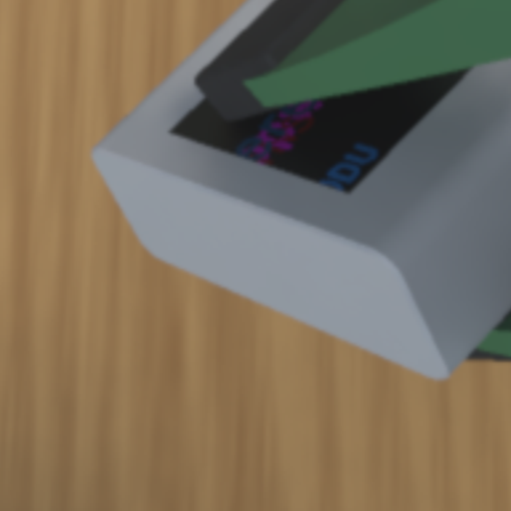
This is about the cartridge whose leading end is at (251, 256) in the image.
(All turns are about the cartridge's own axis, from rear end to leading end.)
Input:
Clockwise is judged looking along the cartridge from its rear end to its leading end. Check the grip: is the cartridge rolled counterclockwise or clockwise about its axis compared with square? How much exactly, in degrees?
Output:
27.2 deg counterclockwise

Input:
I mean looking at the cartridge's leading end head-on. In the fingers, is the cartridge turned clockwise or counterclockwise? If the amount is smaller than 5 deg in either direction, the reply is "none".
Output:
Clockwise

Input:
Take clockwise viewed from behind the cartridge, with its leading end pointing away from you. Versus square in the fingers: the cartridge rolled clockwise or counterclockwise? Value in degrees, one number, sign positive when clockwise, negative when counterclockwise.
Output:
-27.2
